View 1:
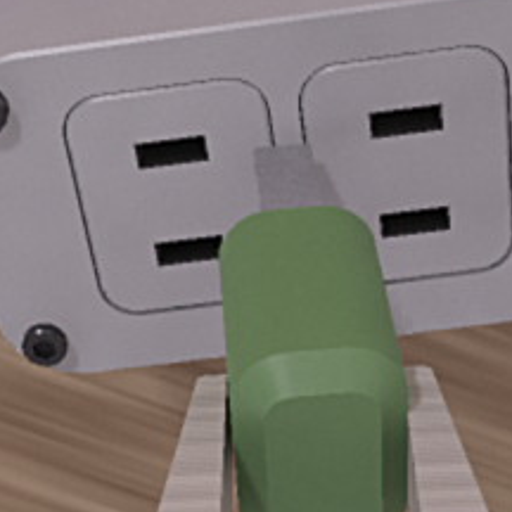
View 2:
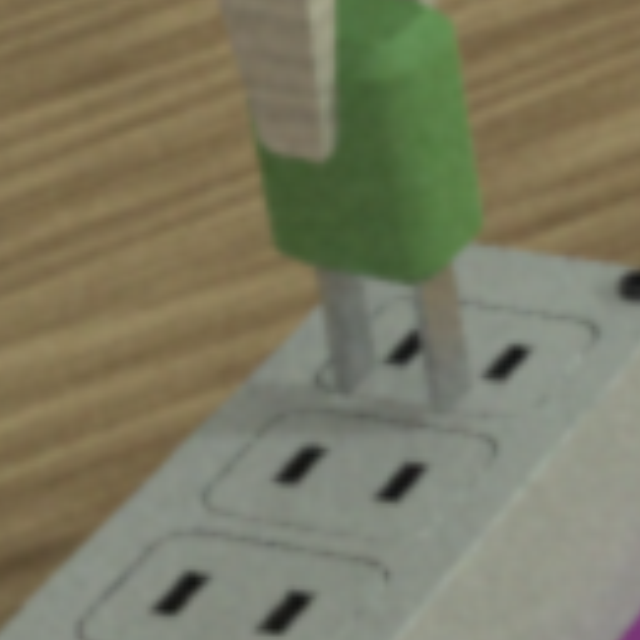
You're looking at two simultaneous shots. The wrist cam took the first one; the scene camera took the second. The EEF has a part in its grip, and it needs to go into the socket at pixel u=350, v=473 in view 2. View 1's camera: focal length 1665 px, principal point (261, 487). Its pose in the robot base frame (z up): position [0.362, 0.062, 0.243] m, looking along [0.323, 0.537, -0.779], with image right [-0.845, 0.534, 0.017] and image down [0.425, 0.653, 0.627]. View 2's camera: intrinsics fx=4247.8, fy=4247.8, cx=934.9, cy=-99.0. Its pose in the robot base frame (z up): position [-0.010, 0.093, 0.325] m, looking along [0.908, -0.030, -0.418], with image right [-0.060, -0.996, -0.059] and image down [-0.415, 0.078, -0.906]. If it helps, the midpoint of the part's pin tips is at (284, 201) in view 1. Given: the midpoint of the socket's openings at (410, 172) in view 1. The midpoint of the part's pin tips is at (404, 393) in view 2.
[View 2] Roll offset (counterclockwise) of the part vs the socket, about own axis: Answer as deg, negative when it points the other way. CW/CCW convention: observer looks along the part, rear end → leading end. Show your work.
Across its leading end, its midline runs from (351, 382) to (458, 404)
Matched to the socket, that would run from (349, 384) to (460, 401)
So it's rolled about 5° clockwise
So: -5
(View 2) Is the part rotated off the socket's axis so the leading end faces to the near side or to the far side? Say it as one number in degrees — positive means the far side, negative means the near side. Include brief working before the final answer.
Leading end at (404, 393)
30 mm back along its center line: (367, 165)
If it were straight, that would be at (374, 159)
The difference has a component of 4.1 px to the near side
At about 4.19 px/mm, that's 4.1 / 4.19 = 1.0 mm
Its rear end leans asin(1.0 / 30) = 2° that way, so its leading end points to the far side
So: 2
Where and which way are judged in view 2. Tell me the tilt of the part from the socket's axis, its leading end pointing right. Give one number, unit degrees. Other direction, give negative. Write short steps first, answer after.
Leading end at (404, 393)
30 mm back along its center line: (367, 165)
If it were straight, that would be at (374, 159)
The difference has a component of 8.3 px left
At about 9.17 px/mm, that's 8.3 / 9.17 = 0.9 mm
Its rear end leans asin(0.9 / 30) = 2° that way, so its leading end points right
So: 2
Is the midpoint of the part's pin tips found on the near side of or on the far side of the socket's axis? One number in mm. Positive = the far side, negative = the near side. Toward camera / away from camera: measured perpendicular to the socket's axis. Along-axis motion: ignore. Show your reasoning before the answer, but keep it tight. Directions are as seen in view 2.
View 2: leading end at (404, 393), socket at (350, 473)
View 1: leading end at (284, 201), socket at (410, 172)
Let g be the gap along the axis, d the offset away from view 2's camera, and s the offset to the right in view 2
s ≈ 7.1 mm
In view 2 it looks 8.0 mm out along the axis: 0.85 g + 0.52 d = 8.0
In view 1 it looks -14.4 mm across the axis (right is positive): -0.89 d - 0.46 s = -14.4
Solving: g = 1.8 mm, d = 12.5 mm
So: 12.5
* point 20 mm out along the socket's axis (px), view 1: (427, 266)
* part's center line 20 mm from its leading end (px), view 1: (298, 297)
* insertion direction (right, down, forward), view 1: [-0.02, -0.63, 0.78]
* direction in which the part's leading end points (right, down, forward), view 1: [-0.06, -0.63, 0.78]
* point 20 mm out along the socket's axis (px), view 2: (329, 316)
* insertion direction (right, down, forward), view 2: [0.06, 0.91, 0.42]
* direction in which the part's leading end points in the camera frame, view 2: [0.08, 0.89, 0.45]
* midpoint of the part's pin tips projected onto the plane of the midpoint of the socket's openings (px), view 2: (406, 406)
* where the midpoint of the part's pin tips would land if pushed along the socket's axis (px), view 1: (284, 193)
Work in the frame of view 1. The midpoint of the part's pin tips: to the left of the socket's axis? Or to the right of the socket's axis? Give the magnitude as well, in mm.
14.4 mm left
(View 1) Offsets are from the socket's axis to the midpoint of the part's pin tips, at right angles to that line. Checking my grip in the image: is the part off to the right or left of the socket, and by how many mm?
Left, 14.4 mm
